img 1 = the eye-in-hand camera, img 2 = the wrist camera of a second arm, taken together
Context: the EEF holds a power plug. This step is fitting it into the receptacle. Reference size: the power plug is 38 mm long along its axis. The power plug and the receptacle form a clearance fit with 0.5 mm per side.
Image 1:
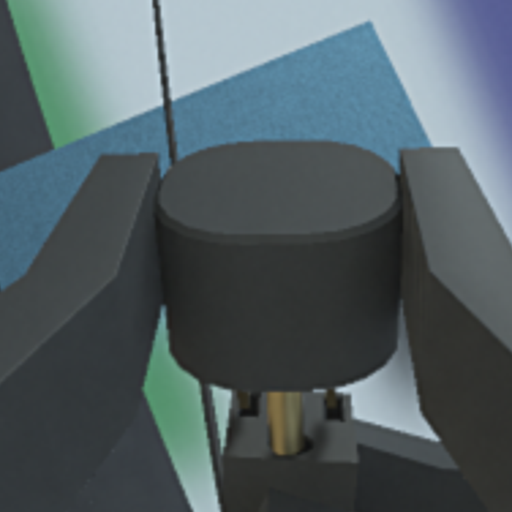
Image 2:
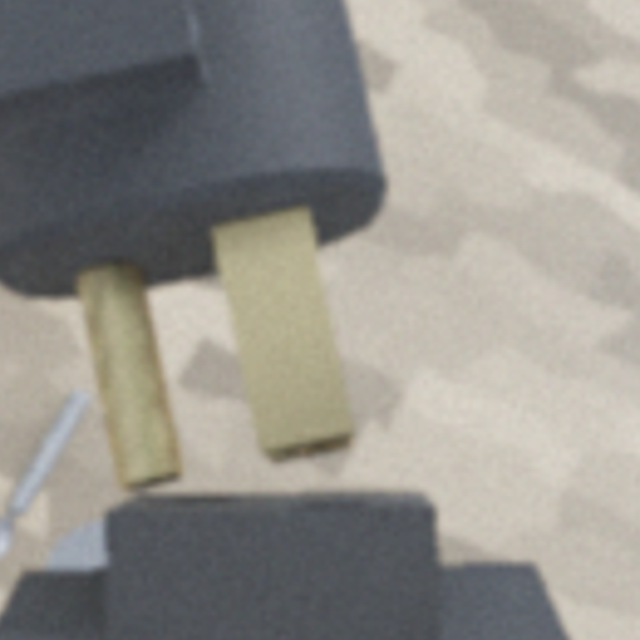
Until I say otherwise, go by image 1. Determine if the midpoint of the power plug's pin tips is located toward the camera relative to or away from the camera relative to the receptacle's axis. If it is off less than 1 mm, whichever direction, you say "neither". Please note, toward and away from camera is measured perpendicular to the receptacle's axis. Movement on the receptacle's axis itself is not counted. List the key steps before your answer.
Image 1: tip at [287, 419], receptacle at [291, 422]
Image 2: tip at [236, 468], receptacle at [275, 499]
Let g be the gap along the axis, d the offset away from image 1's camera, and s the offset to the right in image 1
s ≈ -0.6 mm
In image 1 it looks 0.5 mm out along the axis: 0.87 g + 0.49 d = 0.5
In image 2 it looks -2.6 mm across the axis (right is positive): 1.0 d - 0.06 s = -2.6
Solving: g = 2.1 mm, d = -2.6 mm
=> toward

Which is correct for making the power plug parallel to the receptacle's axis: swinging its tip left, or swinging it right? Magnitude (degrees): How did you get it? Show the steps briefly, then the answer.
Tip at [287, 419]
30 mm back along its center line: [280, 237]
If it were straight, that would be at [299, 220]
The difference has a component of 17.7 px left
At about 7.75 px/mm, that's 17.7 / 7.75 = 2.3 mm
Its rear end leans asin(2.3 / 30) = 4° that way, so its tip points right
=> left, 4 deg

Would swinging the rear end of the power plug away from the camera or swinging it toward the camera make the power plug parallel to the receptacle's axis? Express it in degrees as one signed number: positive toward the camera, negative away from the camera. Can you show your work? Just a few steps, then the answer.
If it were straight, the power plug would be seen about 61° from end-on
It's seen about 50° from end-on
Its rear end leans 61 - 50 = 11° toward the camera, so its tip points away from the camera
=> -11

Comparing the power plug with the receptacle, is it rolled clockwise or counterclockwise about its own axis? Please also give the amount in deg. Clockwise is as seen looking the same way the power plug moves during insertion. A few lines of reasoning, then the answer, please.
Across its tip, its midline runs from [237, 419] to [337, 418]
Matched to the receptacle, that would run from [237, 419] to [337, 418]
So it's rolled about 0°
=> 0 deg
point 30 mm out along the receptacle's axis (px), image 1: [303, 229]
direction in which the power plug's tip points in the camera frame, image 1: [0.02, 0.93, 0.36]
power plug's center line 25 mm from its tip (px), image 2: [164, 117]
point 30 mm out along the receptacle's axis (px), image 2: [269, 59]
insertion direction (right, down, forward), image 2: [0.01, 1.00, 0.07]
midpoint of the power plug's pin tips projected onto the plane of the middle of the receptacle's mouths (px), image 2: [237, 499]
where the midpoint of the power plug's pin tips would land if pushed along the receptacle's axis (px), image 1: [286, 431]

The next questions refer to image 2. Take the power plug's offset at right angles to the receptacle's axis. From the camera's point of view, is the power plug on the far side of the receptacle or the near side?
The far side
